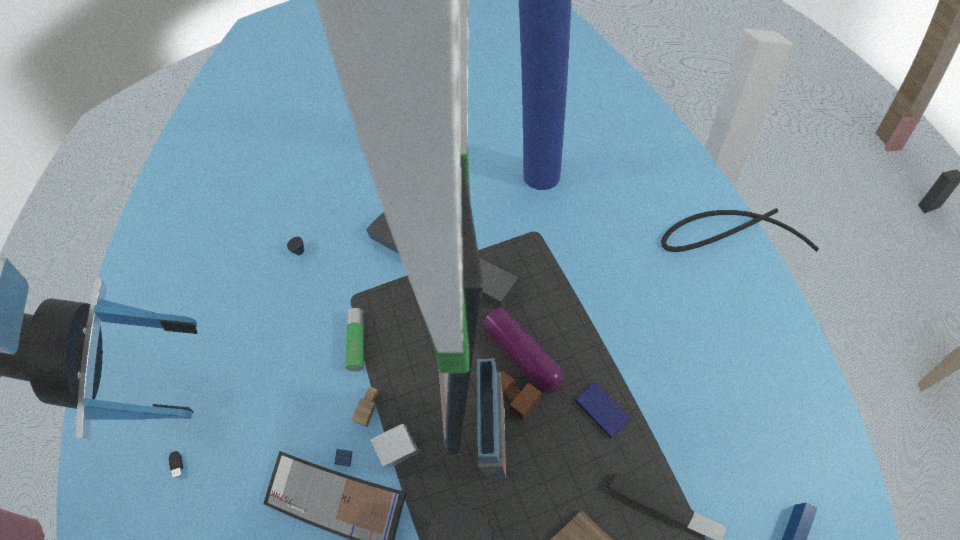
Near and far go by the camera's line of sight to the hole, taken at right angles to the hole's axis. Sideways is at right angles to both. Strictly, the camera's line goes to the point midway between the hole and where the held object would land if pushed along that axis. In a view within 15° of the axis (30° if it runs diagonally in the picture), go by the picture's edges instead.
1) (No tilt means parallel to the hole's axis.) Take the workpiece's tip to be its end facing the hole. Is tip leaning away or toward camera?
toward
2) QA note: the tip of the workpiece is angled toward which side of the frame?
Left
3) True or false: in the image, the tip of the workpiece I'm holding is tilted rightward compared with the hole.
False
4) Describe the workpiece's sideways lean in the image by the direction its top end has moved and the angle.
Right, 12°
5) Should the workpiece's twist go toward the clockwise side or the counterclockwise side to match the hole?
clockwise
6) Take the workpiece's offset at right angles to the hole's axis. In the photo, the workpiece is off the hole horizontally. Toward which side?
The left side
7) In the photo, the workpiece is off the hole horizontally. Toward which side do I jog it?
The right side
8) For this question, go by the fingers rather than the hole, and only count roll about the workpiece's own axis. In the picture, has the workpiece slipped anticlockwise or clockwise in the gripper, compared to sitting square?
anticlockwise
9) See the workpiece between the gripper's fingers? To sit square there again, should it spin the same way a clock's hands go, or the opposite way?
It should spin the same way as a clock's hands, by 6°.
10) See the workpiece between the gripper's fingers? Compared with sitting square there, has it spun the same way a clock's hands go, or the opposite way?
It has spun the opposite way to a clock's hands, by 6°.
